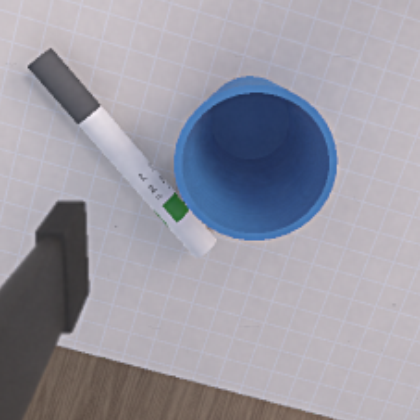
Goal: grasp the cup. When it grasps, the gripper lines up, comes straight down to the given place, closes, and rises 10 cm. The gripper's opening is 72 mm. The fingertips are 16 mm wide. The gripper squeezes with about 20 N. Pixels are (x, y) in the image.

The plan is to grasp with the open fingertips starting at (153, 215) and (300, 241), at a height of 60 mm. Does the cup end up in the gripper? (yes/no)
no
